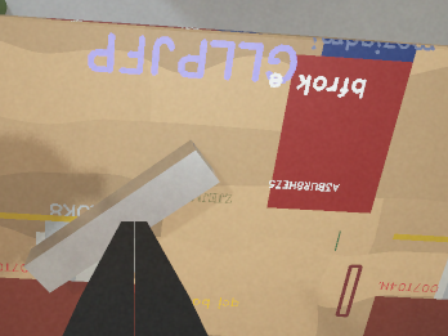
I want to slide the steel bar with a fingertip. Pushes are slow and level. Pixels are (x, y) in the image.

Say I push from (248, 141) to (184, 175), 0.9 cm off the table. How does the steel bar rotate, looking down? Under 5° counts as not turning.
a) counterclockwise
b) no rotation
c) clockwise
b
